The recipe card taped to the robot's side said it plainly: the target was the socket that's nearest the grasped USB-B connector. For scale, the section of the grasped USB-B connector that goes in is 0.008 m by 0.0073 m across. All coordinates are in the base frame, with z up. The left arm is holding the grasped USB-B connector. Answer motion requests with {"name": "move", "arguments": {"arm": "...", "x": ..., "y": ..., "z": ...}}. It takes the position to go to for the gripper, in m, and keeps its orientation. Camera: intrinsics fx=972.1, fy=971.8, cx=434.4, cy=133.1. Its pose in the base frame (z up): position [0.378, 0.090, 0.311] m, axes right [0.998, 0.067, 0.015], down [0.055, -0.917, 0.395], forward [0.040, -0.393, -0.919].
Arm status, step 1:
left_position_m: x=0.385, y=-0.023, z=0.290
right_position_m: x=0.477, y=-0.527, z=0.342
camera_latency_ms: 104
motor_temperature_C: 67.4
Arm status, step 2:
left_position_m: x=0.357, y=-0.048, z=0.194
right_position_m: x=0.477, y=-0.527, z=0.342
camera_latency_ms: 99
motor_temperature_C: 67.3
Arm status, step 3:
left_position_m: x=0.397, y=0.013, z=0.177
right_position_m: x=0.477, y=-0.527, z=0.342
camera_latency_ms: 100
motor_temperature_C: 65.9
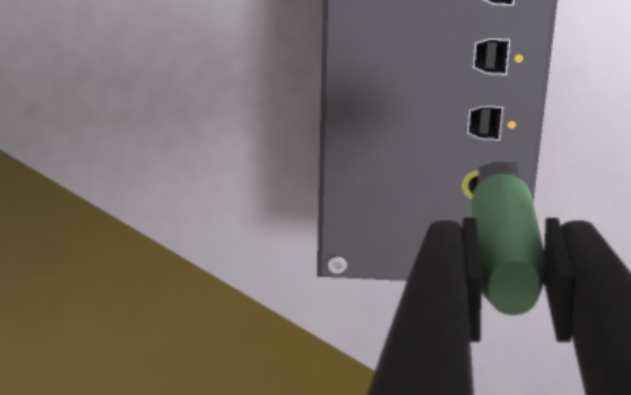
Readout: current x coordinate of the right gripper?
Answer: 0.477
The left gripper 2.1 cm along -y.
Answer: {"name": "move", "arguments": {"arm": "left", "x": 0.397, "y": -0.008, "z": 0.177}}
